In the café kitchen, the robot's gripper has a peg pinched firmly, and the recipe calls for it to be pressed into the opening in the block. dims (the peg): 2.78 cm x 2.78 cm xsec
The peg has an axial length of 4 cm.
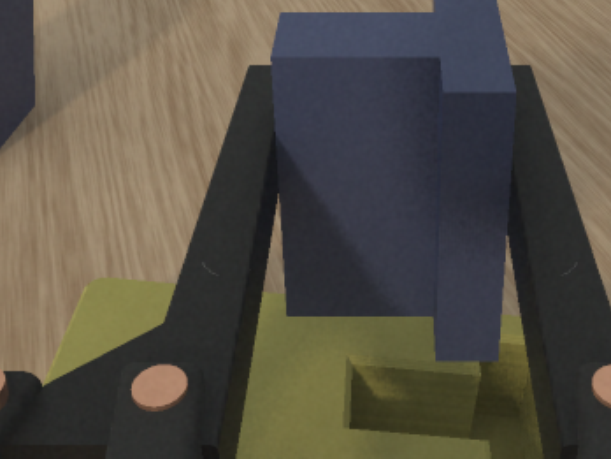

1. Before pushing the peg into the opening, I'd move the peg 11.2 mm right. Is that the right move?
No. Tilt the peg's upper end 6° right and 5° to the far side, pivoting on its leading end. Then make that move, and guide it straight in.
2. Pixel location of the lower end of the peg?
(389, 287)
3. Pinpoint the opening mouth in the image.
(450, 398)
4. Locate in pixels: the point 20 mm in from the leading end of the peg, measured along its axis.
(389, 169)
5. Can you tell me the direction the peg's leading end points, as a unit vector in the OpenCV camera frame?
[0.00, 0.88, 0.47]
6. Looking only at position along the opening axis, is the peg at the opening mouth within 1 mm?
No
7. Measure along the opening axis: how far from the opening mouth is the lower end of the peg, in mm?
17.7 mm
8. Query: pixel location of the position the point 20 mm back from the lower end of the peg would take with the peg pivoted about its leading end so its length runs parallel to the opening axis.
(407, 163)
